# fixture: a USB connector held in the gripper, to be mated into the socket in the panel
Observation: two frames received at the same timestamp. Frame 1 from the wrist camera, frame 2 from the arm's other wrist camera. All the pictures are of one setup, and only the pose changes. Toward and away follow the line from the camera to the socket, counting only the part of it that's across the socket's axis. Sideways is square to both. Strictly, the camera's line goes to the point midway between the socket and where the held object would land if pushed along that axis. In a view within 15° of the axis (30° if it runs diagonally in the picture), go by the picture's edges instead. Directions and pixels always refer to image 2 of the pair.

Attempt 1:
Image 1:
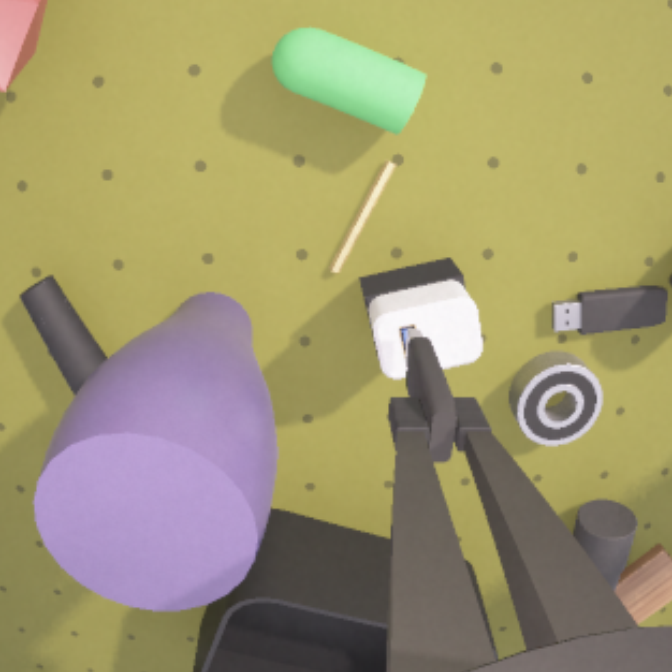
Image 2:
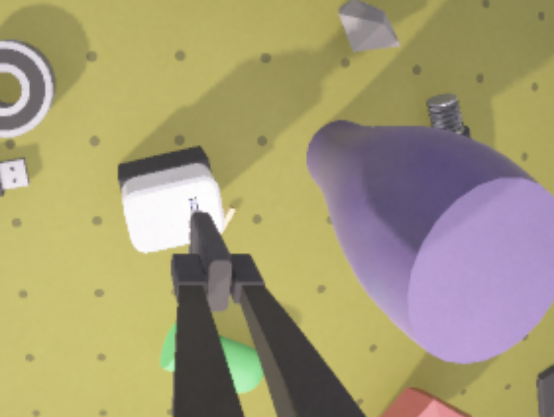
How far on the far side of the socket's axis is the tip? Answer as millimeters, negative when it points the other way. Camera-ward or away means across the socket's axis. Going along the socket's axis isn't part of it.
+2.0
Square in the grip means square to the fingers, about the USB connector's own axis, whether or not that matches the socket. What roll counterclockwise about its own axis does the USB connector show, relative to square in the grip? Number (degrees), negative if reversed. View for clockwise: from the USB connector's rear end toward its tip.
0
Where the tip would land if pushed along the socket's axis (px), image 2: (193, 219)

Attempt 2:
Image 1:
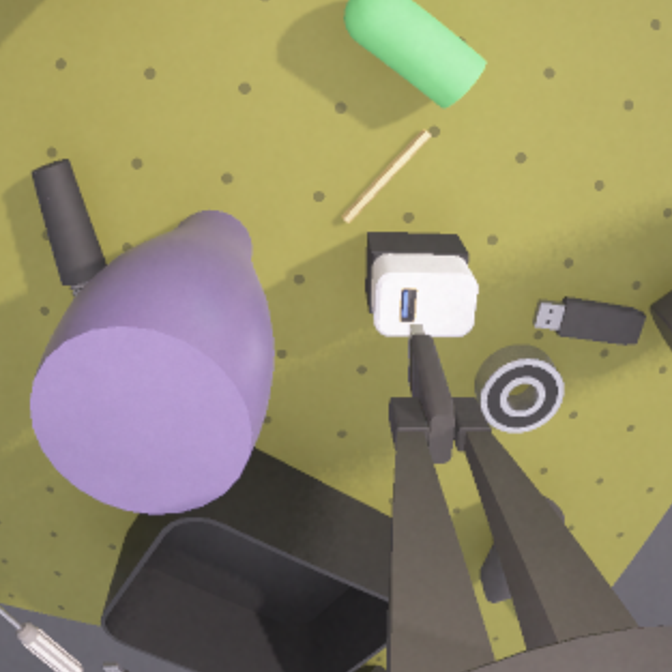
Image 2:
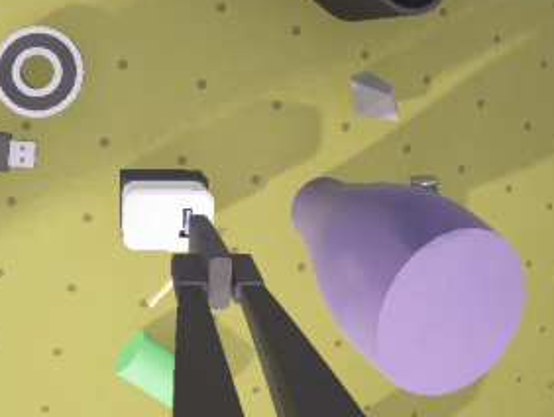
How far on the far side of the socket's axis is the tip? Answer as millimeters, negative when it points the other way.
-2.8
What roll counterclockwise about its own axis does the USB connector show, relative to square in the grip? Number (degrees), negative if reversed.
+2
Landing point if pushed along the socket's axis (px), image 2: (186, 215)

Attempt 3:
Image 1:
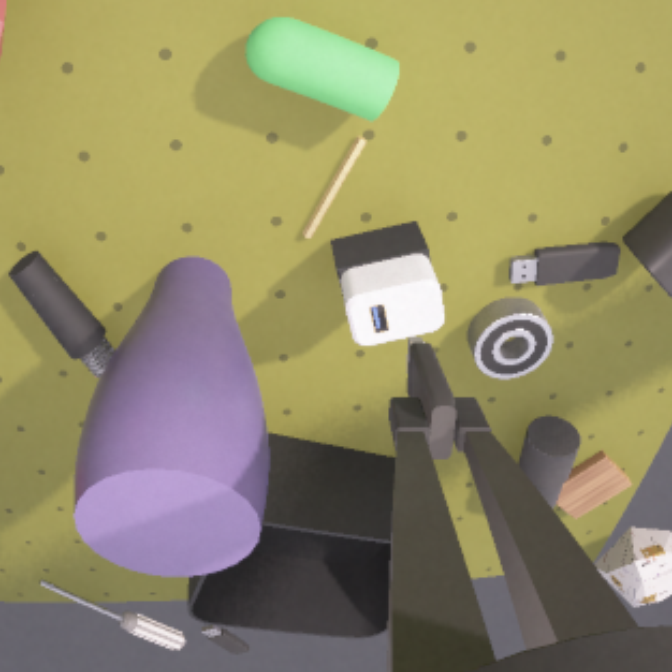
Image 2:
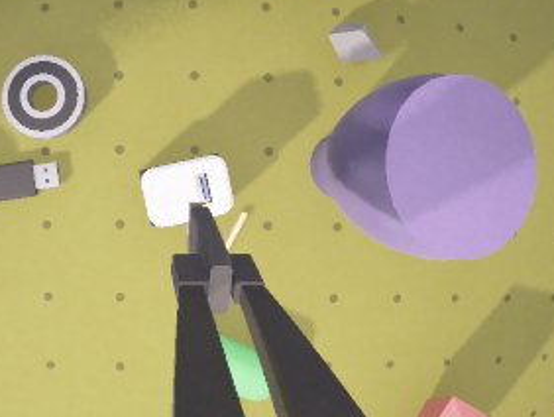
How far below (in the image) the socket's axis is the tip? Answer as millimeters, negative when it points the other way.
+9.1
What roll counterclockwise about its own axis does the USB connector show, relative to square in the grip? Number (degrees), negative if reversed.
0
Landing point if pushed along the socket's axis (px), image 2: (188, 210)
